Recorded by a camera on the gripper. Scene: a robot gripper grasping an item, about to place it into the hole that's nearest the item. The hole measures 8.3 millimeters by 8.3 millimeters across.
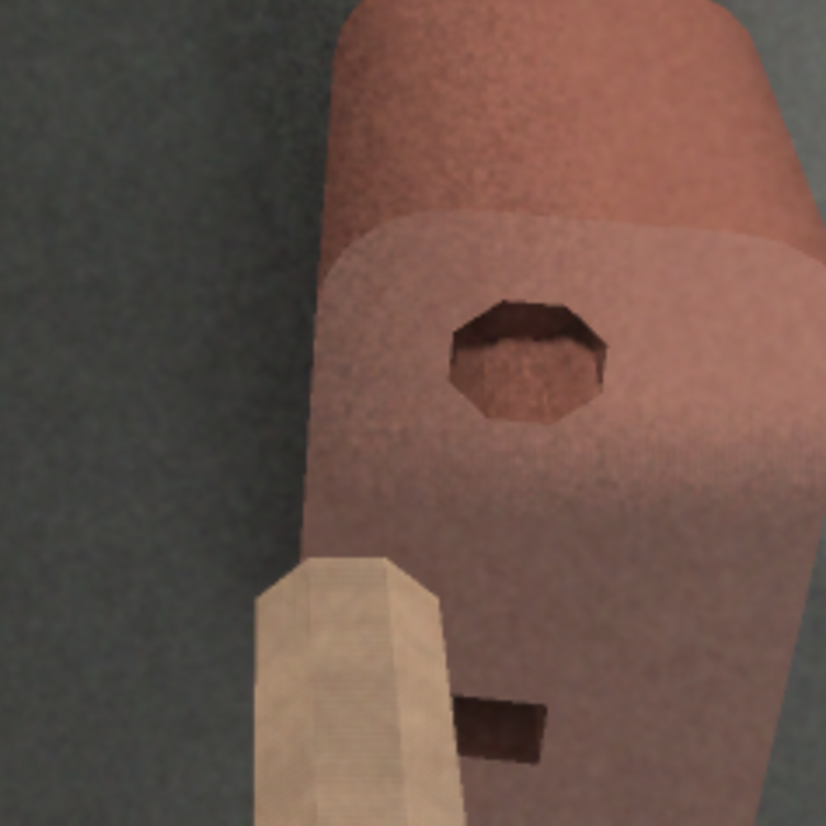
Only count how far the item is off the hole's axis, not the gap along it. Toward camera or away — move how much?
1.3 mm away from the camera.

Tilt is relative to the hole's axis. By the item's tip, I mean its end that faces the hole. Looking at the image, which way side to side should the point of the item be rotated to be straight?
Right

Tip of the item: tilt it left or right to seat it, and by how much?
Right by 4.5°

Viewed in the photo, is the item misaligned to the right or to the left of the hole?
Left
